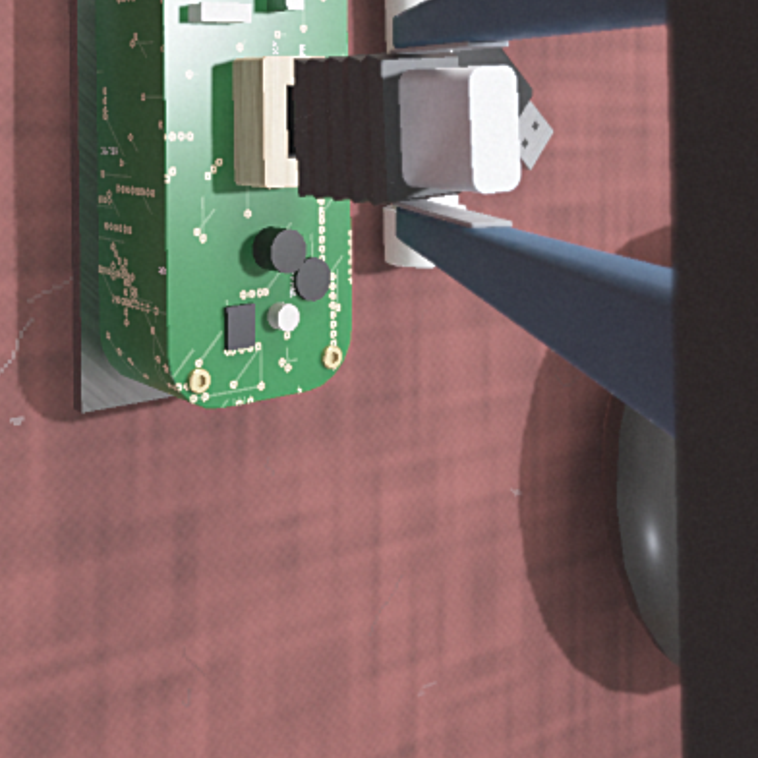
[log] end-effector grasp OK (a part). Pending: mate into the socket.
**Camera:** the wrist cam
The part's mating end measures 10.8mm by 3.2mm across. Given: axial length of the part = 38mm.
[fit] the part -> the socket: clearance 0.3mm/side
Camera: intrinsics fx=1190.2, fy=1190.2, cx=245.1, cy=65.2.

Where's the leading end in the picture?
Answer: [302, 123]
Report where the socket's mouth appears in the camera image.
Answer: [297, 121]
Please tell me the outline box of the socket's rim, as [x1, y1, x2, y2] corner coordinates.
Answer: [288, 86, 307, 155]
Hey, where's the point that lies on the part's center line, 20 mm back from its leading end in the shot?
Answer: [395, 126]
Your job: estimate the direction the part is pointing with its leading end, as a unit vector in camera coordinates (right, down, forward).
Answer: [-0.57, 0.02, 0.82]
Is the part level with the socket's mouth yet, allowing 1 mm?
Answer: no
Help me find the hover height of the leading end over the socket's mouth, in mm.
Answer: 20.6 mm
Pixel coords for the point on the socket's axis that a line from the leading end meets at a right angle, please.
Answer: [379, 123]
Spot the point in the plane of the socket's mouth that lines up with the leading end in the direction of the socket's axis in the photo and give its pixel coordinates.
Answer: [224, 121]
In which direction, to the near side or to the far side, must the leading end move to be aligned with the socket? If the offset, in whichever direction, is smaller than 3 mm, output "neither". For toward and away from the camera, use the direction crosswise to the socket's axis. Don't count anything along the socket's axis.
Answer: far side
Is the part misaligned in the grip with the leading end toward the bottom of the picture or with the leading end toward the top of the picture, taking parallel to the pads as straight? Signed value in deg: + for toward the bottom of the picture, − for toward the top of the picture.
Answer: 0
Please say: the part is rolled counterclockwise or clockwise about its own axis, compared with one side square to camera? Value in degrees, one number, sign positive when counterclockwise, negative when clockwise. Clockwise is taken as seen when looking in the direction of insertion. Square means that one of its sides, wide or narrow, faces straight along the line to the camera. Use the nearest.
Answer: 5
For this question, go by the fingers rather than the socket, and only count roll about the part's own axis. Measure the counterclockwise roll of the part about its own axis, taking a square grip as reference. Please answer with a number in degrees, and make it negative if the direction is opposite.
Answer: 2
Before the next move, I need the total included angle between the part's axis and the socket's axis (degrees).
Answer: 0 degrees
